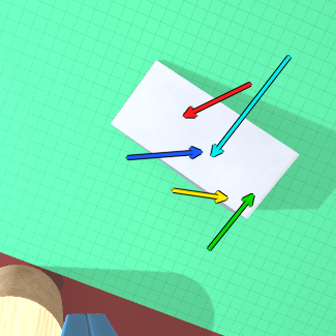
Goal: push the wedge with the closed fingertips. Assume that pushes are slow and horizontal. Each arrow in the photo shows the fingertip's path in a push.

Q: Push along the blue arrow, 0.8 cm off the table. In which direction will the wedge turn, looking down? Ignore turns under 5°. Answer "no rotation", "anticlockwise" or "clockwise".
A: clockwise
